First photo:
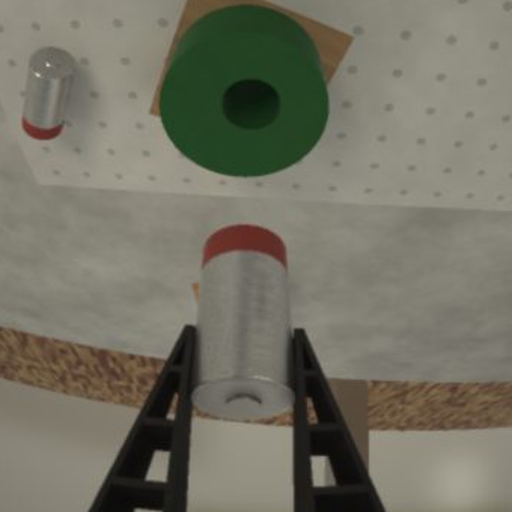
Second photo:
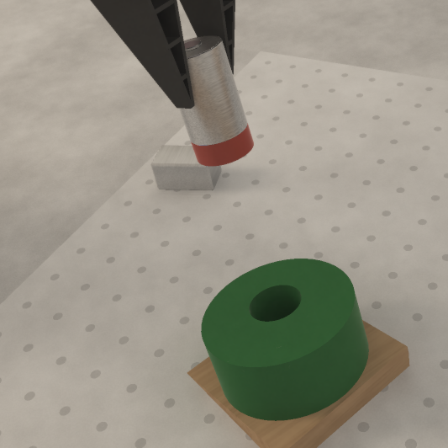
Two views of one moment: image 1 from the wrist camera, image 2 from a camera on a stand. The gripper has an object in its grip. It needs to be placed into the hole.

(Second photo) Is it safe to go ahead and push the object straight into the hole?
Yes. It's lined up and straight, so push it straight in.
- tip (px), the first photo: [244, 253]
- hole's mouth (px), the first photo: [251, 105]
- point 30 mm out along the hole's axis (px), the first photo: [249, 144]
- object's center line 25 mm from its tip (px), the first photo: [243, 319]
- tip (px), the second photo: [225, 151]
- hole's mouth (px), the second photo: [275, 302]
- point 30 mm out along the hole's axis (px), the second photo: [259, 254]
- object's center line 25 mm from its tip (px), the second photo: [209, 101]
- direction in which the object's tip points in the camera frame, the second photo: [0.22, 0.87, 0.45]
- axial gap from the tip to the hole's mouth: 87.4 mm
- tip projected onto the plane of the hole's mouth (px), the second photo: [275, 302]
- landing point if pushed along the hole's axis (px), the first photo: [250, 105]
